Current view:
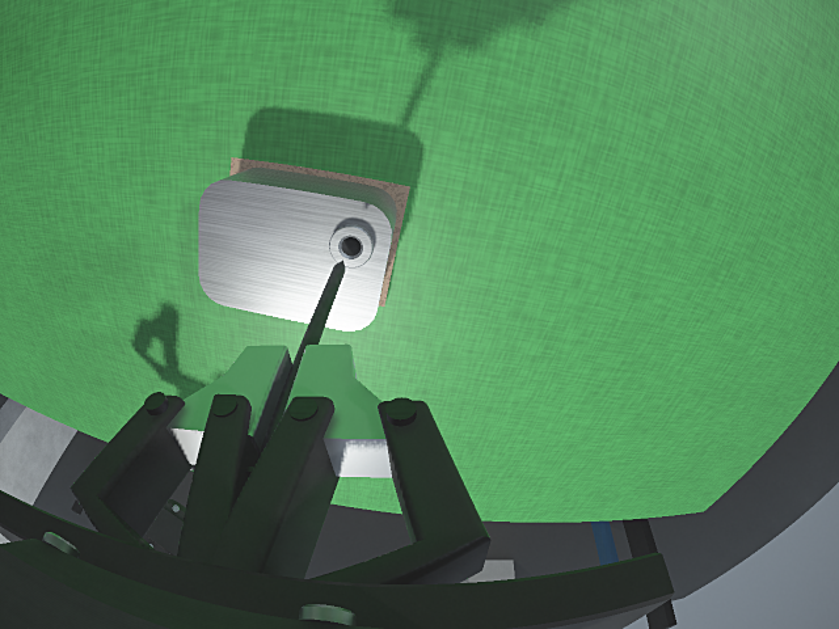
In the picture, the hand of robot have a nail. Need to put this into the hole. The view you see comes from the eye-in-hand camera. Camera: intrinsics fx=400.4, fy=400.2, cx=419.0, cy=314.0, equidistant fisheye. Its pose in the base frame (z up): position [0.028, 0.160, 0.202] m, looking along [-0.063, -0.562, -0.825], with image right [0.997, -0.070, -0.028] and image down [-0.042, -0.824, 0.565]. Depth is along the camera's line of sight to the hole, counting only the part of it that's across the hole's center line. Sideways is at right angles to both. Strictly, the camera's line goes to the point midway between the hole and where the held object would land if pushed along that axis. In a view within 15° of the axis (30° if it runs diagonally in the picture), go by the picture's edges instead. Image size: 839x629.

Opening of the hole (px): (350, 247)
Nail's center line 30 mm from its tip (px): (321, 314)
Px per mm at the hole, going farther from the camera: 2.8
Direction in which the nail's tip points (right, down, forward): [0.01, -0.54, 0.84]
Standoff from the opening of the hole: 12.2 mm
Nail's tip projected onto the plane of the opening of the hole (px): (349, 248)
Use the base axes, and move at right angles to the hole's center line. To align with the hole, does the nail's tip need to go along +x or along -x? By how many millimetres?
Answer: +x, 0.5 mm
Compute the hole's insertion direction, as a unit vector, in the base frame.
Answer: [-0.03, -0.11, -0.99]
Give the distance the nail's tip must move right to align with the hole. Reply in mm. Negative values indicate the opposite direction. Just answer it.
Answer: 0.3
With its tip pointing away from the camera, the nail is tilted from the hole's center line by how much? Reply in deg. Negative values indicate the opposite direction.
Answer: -5
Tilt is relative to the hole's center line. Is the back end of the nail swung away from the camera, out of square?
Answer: Yes
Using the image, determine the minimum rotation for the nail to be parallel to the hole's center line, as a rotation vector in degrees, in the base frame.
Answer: [-5, 1, 0]
